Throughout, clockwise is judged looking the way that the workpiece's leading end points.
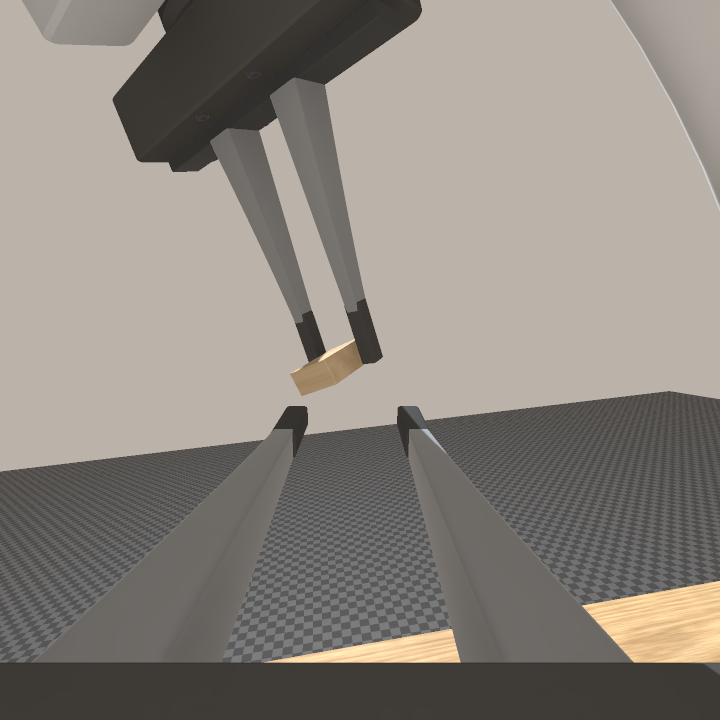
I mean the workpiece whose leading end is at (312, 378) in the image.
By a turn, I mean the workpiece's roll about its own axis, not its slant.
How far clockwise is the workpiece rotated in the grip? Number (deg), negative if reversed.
11.8
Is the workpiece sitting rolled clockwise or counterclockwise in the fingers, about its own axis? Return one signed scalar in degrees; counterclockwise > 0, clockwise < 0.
-11.8
